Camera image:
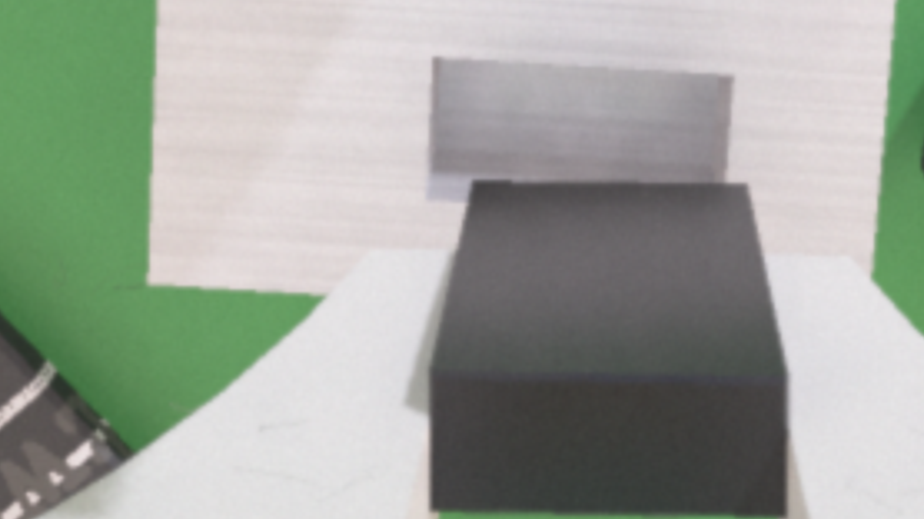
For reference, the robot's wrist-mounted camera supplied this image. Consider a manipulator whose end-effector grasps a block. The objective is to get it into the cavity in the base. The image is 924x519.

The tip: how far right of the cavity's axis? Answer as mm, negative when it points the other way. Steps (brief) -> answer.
Tip at (609, 235), cavity at (578, 138)
Gap along the axis ≈ 9.1 mm
Pushed straight in, it lands at (606, 189)
Its miss has a component of 25.9 px right
Scale that way ≈ 12.95 px/mm
Offset = 25.9 / 12.95 = 2.0 mm
So: +2.0
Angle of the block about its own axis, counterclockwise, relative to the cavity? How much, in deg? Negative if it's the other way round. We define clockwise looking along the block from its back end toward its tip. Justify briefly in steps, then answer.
Across its tip, its midline runs from (472, 233) to (746, 237)
Matched to the cavity, that would run from (472, 225) to (746, 245)
So it's rolled about 3° counterclockwise
So: +3
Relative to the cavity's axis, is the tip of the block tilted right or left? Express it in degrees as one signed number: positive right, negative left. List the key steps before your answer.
Tip at (609, 235)
30 mm back along its center line: (608, 428)
If it were straight, that would be at (621, 442)
The difference has a component of 12.5 px left
At about 17.71 px/mm, that's 12.5 / 17.71 = 0.7 mm
Its back end leans asin(0.7 / 30) = 1° that way, so its tip points right
So: +1
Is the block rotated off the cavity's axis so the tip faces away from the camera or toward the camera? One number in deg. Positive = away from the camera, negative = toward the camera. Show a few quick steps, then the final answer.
Tip at (609, 235)
30 mm back along its center line: (608, 428)
If it were straight, that would be at (621, 442)
The difference has a component of 14.3 px toward the camera
At about 16.74 px/mm, that's 14.3 / 16.74 = 0.9 mm
Its back end leans asin(0.9 / 30) = 2° that way, so its tip points away from the camera
So: +2
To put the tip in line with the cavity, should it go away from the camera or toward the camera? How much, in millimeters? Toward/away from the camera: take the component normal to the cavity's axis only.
Toward, 4.2 mm
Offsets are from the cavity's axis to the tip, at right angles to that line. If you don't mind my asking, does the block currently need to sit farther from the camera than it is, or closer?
closer
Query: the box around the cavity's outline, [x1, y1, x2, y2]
[424, 56, 734, 218]
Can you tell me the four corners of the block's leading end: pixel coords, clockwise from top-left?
(472, 178), (747, 181), (746, 292), (472, 288)
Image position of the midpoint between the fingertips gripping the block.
(609, 291)
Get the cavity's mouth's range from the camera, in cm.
14.6 cm
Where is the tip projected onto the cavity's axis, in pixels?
(579, 180)
